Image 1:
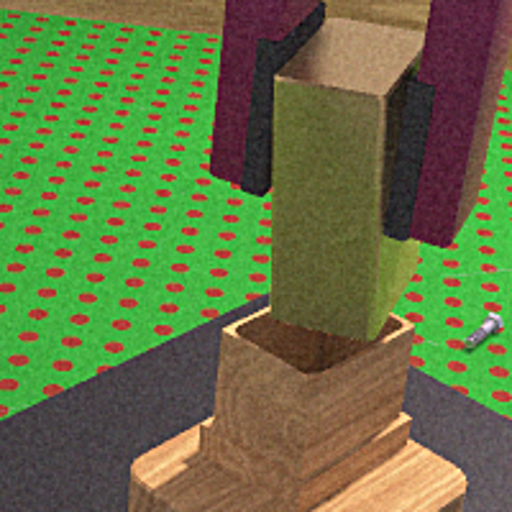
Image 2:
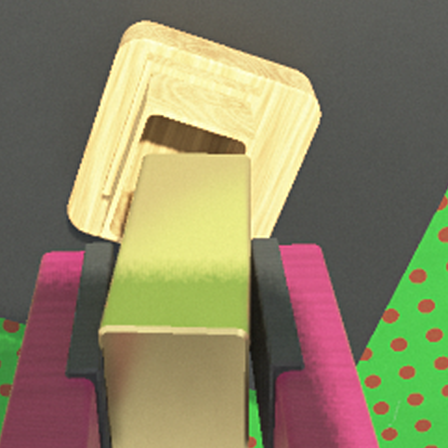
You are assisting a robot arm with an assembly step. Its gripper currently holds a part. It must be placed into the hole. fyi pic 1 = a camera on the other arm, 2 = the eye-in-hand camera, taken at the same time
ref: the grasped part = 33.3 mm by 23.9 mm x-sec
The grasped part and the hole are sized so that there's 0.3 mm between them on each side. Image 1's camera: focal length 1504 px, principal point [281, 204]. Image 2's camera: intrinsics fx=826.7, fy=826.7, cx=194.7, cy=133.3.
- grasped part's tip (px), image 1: [345, 293]
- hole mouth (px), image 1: [320, 327]
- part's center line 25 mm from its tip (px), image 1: [349, 195]
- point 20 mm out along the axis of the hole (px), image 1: [330, 250]
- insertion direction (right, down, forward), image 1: [-0.10, 0.88, 0.46]
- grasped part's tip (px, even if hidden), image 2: [198, 216]
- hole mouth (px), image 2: [176, 189]
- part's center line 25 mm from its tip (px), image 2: [190, 284]
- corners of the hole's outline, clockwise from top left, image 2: [149, 111], [249, 143], [201, 261], [107, 233]
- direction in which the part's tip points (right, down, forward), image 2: [0.07, -0.45, 0.89]
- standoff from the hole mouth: 11 mm
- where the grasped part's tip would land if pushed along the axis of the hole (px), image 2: [198, 194]
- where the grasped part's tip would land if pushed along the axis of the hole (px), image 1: [339, 336]
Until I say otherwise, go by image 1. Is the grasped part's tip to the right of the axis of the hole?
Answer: yes
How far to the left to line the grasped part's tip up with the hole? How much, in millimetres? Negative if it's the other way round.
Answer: 5
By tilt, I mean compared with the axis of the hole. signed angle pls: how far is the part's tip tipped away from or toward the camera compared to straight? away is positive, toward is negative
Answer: +4°
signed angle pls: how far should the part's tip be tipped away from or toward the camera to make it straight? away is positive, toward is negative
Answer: -4°
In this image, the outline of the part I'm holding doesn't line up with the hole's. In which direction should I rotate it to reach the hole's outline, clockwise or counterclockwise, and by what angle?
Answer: Clockwise, 20°.
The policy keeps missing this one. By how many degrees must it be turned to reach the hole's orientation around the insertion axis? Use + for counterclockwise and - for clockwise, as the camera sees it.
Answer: -20°
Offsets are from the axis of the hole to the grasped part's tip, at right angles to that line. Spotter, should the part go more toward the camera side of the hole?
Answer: No
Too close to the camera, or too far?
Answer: Too close.
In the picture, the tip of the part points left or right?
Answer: right
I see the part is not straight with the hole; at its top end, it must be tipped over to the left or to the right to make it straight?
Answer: It must be tipped to the right.
